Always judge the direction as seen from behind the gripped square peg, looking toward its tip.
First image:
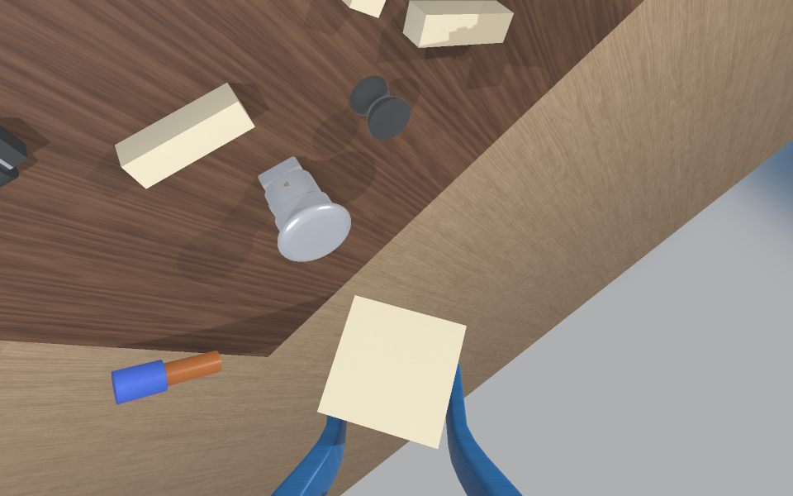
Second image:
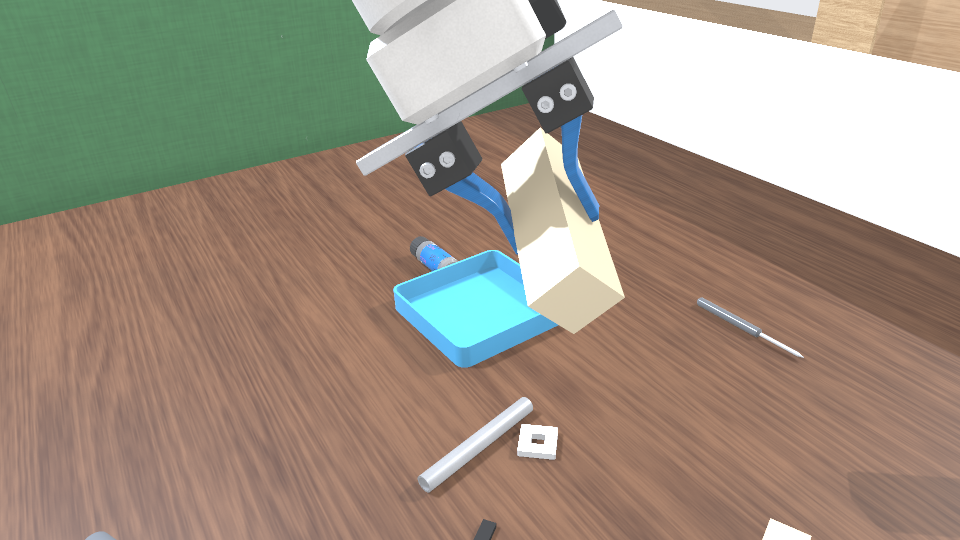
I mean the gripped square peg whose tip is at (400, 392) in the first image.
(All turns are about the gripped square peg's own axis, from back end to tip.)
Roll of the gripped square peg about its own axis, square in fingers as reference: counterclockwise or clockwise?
clockwise

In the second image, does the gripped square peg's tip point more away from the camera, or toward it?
toward
